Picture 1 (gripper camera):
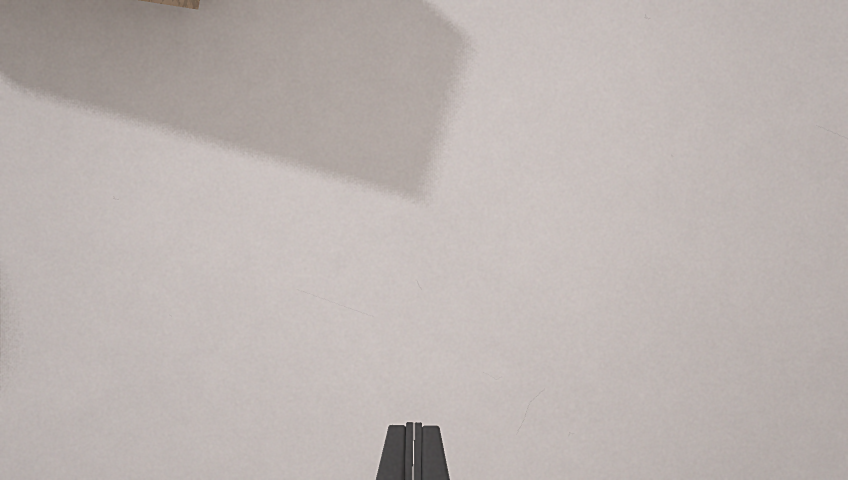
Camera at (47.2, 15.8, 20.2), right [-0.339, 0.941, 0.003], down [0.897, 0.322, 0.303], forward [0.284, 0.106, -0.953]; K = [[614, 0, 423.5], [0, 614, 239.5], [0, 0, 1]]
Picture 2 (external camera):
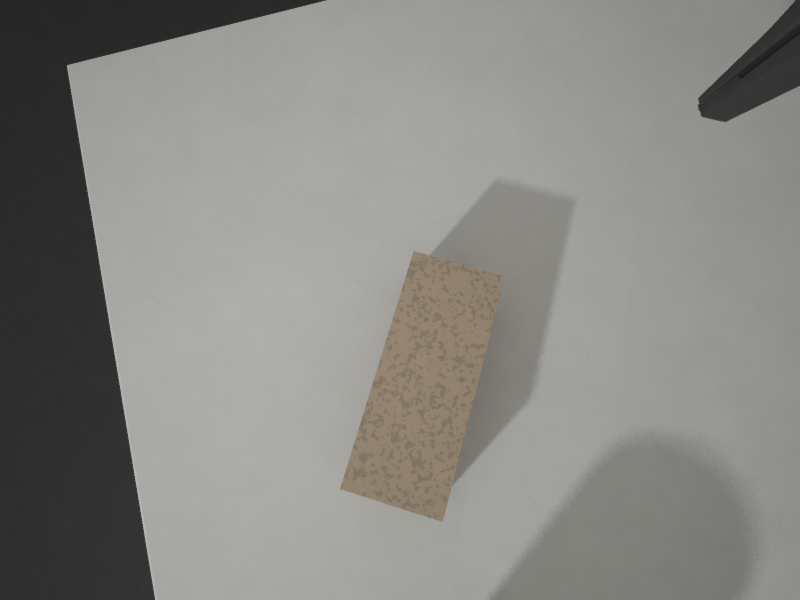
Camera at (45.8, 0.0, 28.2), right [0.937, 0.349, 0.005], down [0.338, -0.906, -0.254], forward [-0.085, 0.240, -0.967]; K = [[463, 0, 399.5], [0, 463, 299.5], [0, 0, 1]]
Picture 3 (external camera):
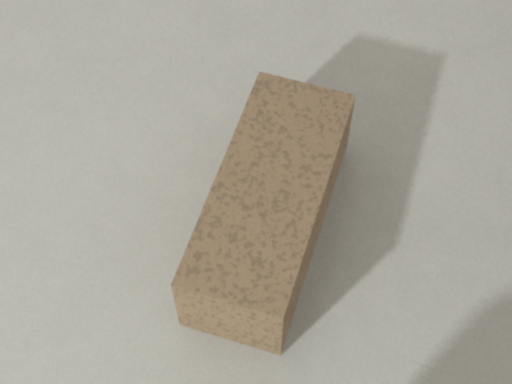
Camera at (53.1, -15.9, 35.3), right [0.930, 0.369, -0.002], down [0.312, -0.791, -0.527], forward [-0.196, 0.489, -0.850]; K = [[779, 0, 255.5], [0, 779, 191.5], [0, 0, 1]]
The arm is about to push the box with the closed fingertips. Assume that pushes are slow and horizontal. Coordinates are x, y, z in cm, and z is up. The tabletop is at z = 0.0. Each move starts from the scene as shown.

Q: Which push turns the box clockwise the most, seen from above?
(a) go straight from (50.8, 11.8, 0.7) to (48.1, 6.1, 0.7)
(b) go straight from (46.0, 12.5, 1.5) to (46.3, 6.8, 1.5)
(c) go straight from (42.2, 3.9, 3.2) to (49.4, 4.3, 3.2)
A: (c)

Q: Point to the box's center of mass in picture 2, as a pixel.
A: (424, 380)
